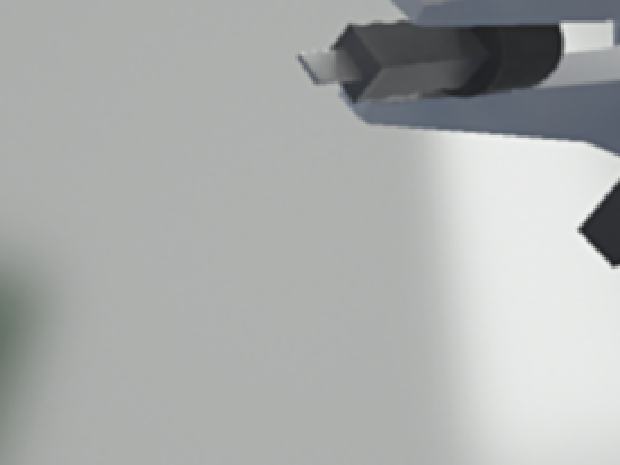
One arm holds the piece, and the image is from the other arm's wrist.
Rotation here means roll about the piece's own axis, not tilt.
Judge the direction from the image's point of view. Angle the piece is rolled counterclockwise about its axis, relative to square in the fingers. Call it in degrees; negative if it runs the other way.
-9
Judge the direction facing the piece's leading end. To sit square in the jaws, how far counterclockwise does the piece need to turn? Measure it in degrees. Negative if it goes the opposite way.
9
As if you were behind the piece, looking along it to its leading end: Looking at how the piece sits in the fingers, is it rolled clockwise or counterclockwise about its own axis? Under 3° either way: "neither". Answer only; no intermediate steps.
Counterclockwise
